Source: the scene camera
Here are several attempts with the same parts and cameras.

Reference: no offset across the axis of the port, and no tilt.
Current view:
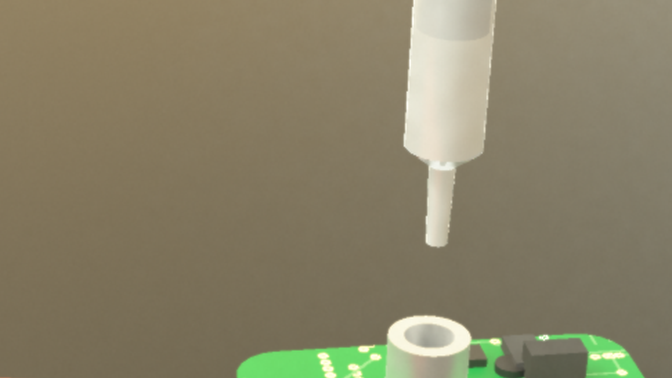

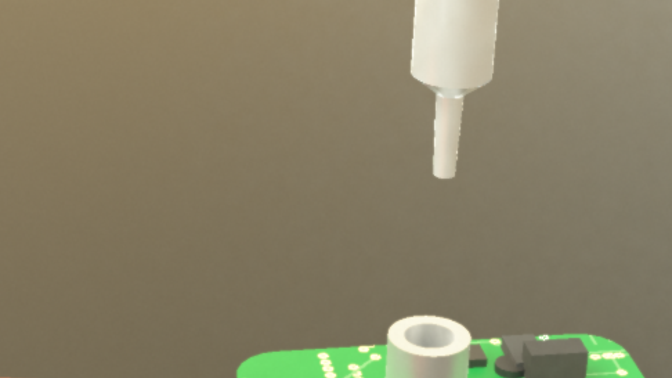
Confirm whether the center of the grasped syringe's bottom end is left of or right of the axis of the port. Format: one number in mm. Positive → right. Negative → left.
0
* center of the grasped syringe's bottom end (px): (444, 174)
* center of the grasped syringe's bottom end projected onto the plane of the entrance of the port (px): (431, 340)
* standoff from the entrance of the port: 28 mm

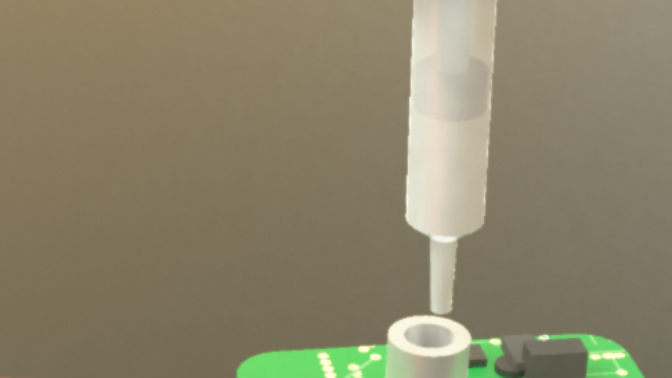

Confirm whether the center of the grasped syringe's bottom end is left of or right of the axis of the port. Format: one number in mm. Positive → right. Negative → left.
+1
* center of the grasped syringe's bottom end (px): (440, 308)
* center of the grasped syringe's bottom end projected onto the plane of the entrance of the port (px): (438, 334)
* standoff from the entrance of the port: 4 mm

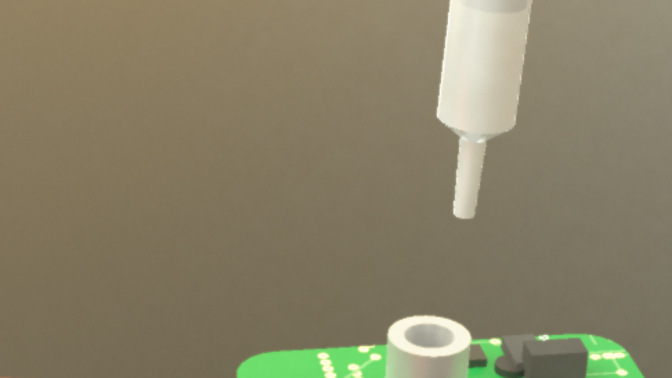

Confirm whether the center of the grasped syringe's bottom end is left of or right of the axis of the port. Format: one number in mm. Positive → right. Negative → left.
+4
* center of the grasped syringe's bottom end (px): (463, 214)
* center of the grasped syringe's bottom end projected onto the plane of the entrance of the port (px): (455, 319)
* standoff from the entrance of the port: 18 mm

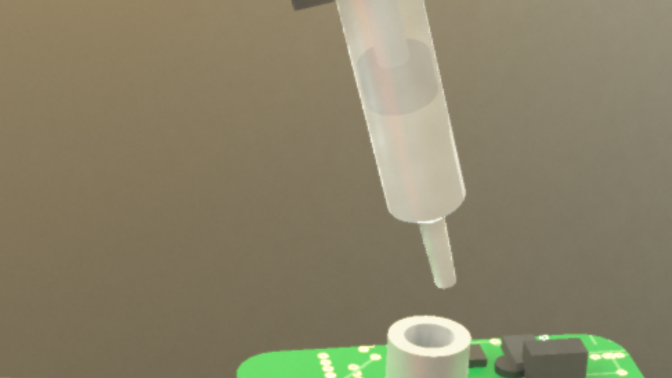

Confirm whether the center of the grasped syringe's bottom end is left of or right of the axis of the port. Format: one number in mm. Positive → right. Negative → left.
+2
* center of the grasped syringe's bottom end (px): (445, 281)
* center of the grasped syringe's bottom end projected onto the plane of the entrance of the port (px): (441, 335)
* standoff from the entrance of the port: 9 mm

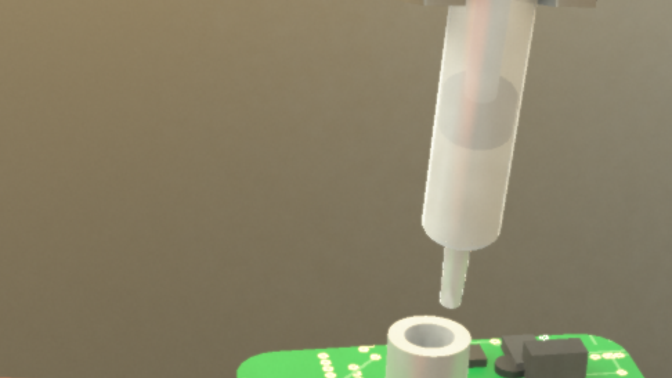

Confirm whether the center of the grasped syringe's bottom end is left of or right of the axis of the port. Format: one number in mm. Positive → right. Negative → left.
+3
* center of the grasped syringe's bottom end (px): (450, 301)
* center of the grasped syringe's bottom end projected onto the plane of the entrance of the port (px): (447, 334)
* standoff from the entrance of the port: 6 mm

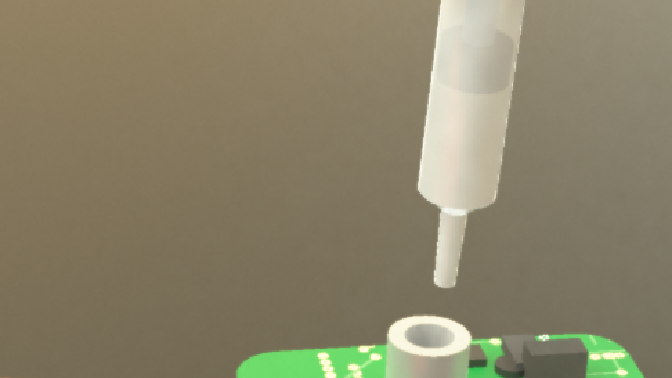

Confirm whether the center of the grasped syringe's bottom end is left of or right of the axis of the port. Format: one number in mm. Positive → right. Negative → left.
+2
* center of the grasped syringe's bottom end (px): (444, 282)
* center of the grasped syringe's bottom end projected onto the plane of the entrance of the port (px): (440, 335)
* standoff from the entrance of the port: 9 mm

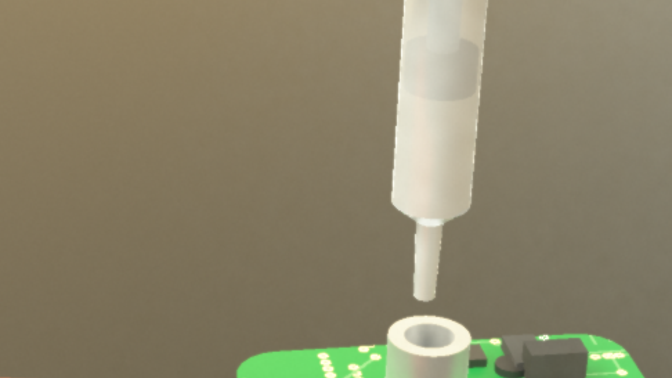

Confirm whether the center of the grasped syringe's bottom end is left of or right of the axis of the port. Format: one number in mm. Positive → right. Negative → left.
-1
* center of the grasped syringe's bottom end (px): (424, 296)
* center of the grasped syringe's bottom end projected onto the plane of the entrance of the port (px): (421, 339)
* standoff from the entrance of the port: 7 mm
